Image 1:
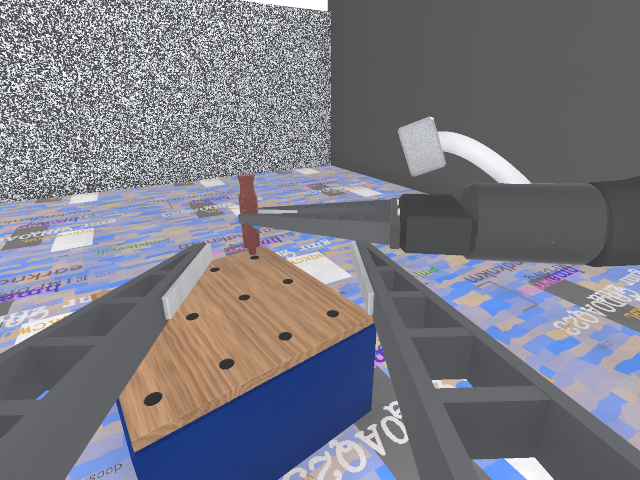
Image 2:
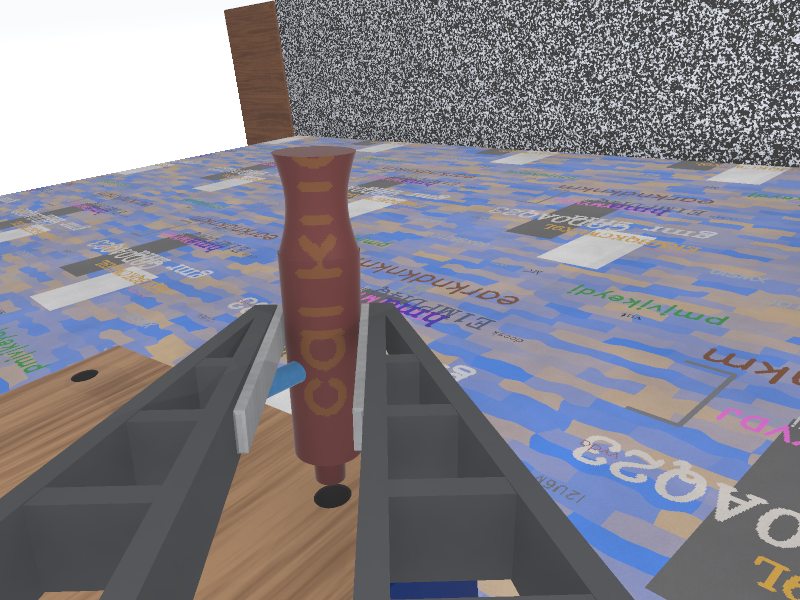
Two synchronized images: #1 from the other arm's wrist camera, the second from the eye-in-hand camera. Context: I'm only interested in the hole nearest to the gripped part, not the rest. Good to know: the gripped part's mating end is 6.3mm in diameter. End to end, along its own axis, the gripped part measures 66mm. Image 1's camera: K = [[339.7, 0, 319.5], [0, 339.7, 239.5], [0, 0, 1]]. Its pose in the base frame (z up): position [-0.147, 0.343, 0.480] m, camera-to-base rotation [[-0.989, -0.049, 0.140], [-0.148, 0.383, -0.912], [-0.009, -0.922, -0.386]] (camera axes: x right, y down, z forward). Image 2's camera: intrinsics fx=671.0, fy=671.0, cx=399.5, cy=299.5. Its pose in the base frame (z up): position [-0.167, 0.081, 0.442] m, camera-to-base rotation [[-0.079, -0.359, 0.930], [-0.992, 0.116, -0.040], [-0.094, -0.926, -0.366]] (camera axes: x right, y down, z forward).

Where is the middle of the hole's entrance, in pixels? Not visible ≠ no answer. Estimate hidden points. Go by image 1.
[254, 257]
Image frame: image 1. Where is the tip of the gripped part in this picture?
[252, 253]
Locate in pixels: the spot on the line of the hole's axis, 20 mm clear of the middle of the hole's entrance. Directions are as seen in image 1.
[252, 235]
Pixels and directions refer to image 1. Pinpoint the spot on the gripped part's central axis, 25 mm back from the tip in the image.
[250, 225]
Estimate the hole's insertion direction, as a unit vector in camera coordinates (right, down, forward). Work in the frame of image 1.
[0.01, 0.92, 0.39]
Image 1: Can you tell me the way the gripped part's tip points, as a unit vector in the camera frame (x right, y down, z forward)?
[0.02, 0.95, 0.30]
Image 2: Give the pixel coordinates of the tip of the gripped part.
[330, 476]
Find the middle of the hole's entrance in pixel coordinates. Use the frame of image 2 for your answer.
[332, 495]
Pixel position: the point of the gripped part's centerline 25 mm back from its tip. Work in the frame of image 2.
[324, 365]
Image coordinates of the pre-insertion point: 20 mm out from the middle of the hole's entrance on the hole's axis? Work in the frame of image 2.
[319, 411]
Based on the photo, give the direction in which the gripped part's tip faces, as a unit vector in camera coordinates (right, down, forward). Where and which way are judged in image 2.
[0.01, 0.94, 0.34]
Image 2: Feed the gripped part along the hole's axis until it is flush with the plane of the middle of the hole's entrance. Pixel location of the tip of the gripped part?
[332, 490]
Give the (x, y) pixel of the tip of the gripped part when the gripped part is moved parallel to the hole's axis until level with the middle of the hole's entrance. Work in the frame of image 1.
[253, 257]
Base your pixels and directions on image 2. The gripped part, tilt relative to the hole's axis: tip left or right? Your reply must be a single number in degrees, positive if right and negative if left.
-5
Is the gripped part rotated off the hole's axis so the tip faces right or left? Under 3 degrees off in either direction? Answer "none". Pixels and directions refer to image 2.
left
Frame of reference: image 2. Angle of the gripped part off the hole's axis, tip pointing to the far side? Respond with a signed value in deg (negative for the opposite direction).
-1
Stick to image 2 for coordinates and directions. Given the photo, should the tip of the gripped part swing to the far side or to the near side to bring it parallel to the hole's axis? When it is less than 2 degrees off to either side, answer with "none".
none
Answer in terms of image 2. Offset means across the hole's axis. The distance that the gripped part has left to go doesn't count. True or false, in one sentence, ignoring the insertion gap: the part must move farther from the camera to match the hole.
False, it must not move farther from the camera.
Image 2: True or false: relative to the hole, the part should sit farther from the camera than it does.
False
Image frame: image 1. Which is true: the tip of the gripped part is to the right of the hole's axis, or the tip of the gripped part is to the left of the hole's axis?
left
